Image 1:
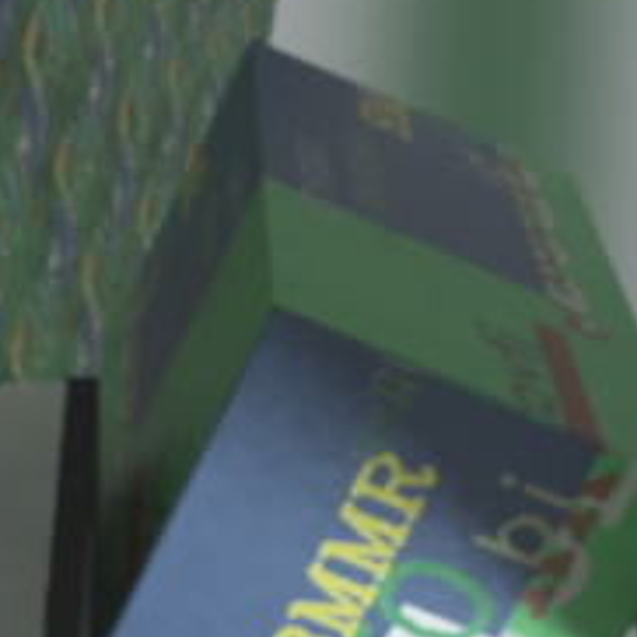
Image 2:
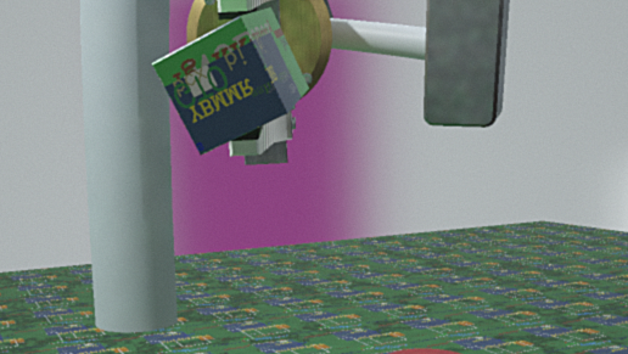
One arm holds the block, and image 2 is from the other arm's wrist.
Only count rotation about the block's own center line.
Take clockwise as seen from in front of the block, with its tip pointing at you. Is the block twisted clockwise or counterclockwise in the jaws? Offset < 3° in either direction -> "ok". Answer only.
Counterclockwise
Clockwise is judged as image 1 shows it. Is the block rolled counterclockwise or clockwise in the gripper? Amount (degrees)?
23.5° clockwise
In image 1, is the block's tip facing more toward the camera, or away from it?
Away
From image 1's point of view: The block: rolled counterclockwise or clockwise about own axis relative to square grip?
Clockwise
